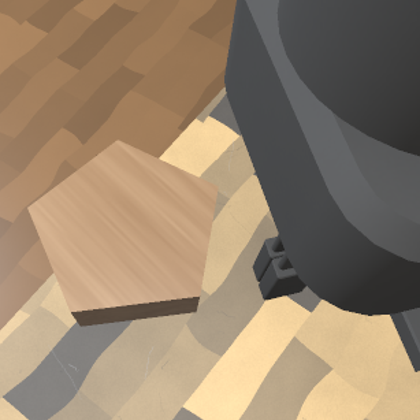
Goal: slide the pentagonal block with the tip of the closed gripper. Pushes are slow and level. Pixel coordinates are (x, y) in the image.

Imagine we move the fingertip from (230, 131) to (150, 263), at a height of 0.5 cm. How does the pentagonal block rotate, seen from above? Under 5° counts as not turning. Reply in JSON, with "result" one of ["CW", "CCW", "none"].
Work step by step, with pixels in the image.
In the image, it goes mostly down.
The center of mass is at (129, 236). Projected to the push's height, it's at (130, 242).
The push's line passes right of the center of mass.
Pushing down, right of the center of mass, turns it clockwise.
Answer: {"result": "CW"}
